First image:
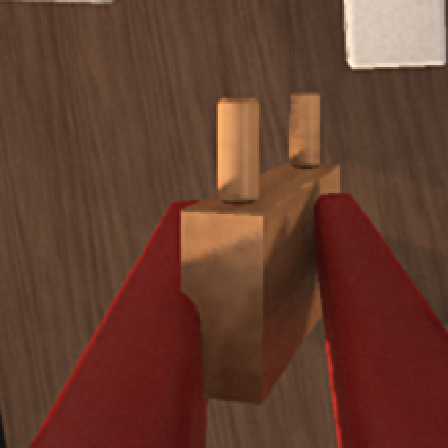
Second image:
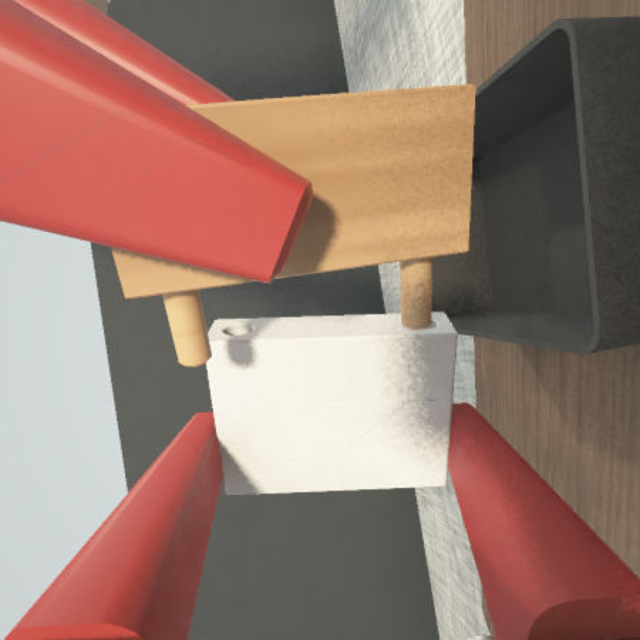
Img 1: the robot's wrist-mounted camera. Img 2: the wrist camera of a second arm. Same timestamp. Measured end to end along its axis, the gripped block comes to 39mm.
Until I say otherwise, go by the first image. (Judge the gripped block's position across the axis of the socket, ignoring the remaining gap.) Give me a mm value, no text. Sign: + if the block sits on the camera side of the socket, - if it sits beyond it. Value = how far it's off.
4
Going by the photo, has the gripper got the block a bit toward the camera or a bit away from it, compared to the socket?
A bit toward the camera, 4 mm.
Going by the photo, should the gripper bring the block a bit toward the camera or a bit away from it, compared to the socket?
A bit away from the camera, 4 mm.
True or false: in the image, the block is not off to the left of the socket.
False
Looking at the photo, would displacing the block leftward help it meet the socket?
No
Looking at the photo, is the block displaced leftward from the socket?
Yes
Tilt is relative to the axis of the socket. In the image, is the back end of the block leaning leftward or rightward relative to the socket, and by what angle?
Leftward, 2°
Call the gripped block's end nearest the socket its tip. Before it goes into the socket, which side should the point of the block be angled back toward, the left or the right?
It should be angled back toward the left.
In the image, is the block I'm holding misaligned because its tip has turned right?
Yes
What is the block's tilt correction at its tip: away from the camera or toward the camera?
The tip needs 3° toward the camera.
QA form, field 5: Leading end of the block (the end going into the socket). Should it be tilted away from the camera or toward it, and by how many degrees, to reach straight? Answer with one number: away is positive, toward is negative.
-3°
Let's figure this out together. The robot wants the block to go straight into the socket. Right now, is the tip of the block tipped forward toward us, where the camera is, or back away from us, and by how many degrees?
Back away from us, 3 degrees.
